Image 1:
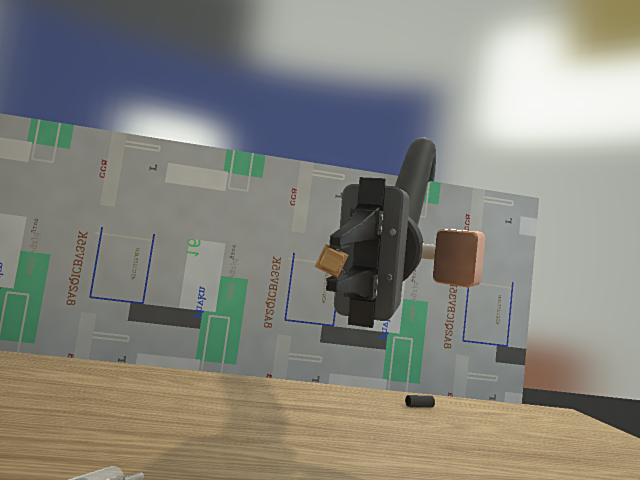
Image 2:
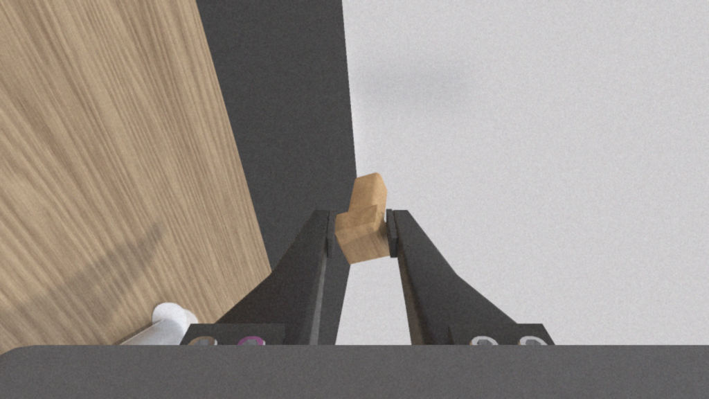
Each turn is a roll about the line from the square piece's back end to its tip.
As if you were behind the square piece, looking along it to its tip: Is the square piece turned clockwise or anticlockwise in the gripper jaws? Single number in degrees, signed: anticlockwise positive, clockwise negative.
22
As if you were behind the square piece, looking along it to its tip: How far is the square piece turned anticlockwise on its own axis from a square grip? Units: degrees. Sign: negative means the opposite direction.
22
